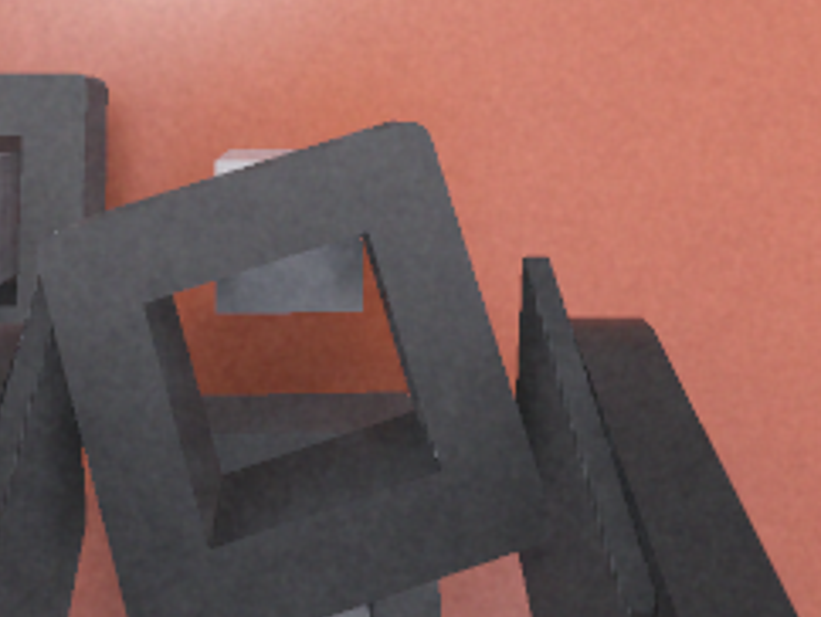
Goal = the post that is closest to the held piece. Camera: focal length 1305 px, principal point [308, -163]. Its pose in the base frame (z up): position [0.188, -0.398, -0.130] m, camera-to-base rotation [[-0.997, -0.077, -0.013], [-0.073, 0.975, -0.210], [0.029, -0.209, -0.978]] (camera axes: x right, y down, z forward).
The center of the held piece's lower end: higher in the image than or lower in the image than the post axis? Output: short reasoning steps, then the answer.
Leading end at [289, 340], post at [288, 235]
Gap along the axis ≈ 1.0 mm
Pushed straight on, it lands at [289, 338]
Its miss has a component of 102.9 px toward the bottom of the picture
Scale that way ≈ 14.81 px/mm
Offset = 102.9 / 14.81 = 6.9 mm
Answer: lower
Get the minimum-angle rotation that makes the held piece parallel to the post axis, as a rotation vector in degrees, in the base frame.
[0, -1, 0]
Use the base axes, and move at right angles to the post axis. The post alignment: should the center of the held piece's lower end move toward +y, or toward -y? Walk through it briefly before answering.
Move to the right ≈ -0.1 mm, along [-1.00, -0.07, 0.00]
Move toward the bottom of the picture ≈ -6.9 mm, along [-0.07, 1.00, 0.00]
y: -0.1 × -0.07 + -6.9 × 1.0 = -6.9 mm
Answer: -y
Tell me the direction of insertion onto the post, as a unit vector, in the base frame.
[0.00, 0.00, -1.00]
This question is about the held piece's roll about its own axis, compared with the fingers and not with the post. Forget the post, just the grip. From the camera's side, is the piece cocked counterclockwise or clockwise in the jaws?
counterclockwise
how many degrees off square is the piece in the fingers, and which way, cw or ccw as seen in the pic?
17° ccw
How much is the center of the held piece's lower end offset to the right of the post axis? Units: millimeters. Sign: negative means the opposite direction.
0.1
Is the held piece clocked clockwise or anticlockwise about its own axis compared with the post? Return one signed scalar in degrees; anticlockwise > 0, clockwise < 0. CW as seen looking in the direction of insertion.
16
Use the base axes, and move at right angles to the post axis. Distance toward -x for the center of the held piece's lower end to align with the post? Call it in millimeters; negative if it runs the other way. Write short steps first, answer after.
Move to the right ≈ -0.1 mm, along [-1.00, -0.07, 0.00]
Move toward the bottom of the picture ≈ -6.9 mm, along [-0.07, 1.00, 0.00]
x: -0.1 × -1.0 + -6.9 × -0.07 = 0.6 mm
Answer: -0.6
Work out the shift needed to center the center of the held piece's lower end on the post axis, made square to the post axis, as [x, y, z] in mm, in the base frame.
[0.6, -6.9, 0.0]
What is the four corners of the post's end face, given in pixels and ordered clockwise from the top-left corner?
[215, 160], [360, 159], [363, 311], [214, 313]
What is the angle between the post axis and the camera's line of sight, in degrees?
5°
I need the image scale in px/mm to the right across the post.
14.0
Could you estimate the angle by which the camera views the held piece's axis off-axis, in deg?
9°
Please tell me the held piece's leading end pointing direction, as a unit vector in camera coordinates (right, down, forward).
[-0.02, 0.21, 0.98]
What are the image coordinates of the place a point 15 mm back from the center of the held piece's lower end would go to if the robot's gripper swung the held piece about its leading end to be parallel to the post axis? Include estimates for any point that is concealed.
[293, 384]
